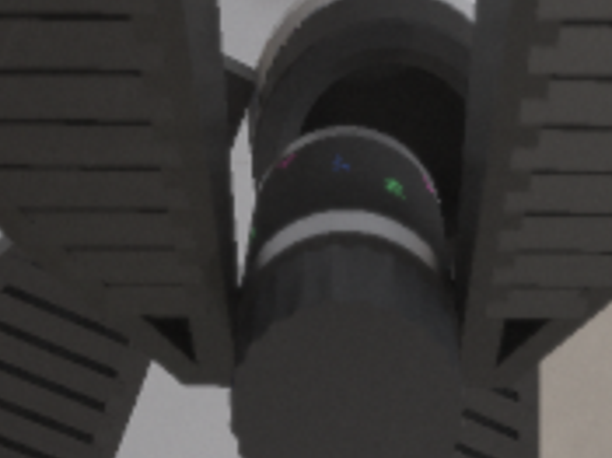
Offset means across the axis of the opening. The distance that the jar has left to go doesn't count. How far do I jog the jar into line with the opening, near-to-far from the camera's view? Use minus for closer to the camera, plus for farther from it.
-2 mm
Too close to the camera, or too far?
Too far.
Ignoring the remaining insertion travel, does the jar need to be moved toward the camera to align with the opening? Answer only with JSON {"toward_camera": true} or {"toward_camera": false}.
{"toward_camera": true}
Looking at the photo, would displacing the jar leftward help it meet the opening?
No
